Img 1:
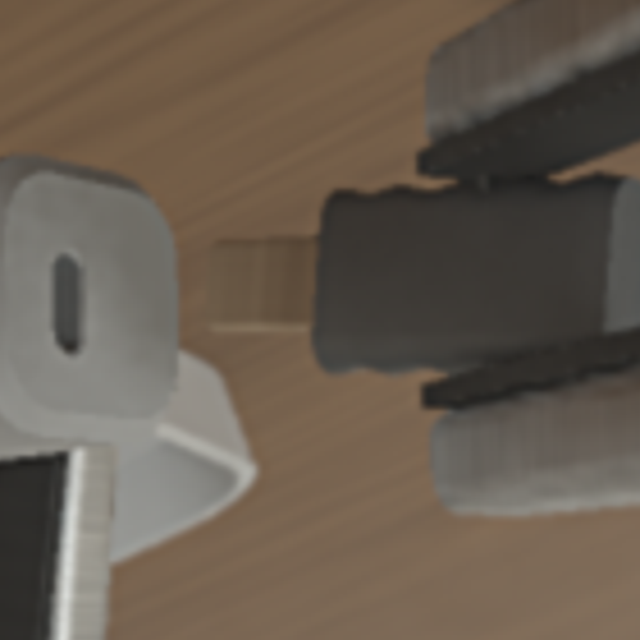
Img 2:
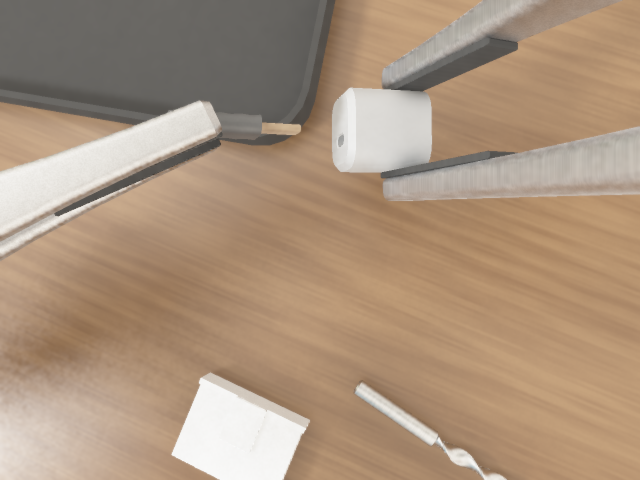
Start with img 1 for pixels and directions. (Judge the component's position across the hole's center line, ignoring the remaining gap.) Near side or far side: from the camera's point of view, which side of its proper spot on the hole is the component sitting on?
Far side

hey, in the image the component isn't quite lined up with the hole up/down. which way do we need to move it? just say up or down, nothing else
up

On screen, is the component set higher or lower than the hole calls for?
lower

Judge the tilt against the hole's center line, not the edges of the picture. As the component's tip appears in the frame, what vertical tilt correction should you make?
Tip tilted down
